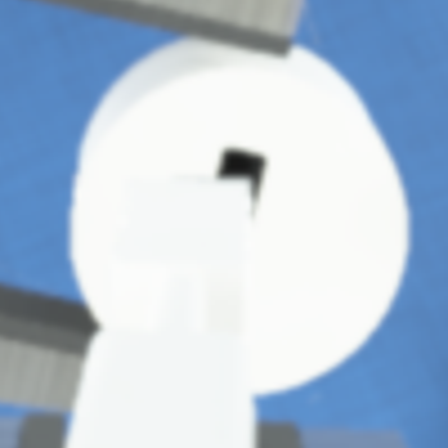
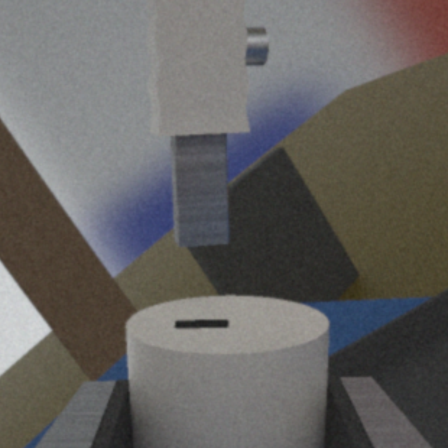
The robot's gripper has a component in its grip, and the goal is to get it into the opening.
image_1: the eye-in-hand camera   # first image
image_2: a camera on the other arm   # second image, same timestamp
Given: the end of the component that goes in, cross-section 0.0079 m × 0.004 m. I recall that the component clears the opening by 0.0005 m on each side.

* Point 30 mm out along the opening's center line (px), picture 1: [249, 264]

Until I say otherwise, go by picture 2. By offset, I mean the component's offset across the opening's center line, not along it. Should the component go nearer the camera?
No

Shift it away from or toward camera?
Away

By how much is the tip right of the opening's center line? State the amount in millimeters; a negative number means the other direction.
0

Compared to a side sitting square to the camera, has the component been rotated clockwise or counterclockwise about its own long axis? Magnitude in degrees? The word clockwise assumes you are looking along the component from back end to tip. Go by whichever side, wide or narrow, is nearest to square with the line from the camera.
10° counterclockwise
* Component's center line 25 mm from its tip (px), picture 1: [184, 275]

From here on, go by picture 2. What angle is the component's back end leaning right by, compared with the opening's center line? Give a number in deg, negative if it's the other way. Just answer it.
-1
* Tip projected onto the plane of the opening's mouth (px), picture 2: [203, 332]
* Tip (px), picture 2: [201, 242]
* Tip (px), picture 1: [190, 215]
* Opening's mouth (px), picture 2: [201, 323]
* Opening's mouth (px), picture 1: [235, 191]
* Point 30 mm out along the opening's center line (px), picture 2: [198, 140]
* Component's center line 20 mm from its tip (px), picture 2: [197, 112]
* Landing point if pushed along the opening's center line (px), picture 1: [187, 183]

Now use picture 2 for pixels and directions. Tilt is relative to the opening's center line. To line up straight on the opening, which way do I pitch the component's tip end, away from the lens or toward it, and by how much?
Toward the lens, 3°

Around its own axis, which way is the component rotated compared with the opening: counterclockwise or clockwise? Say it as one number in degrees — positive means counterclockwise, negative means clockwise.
12
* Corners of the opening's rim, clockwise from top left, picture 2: [175, 320], [228, 319], [229, 327], [173, 328]

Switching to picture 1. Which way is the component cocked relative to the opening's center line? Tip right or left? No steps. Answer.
Right
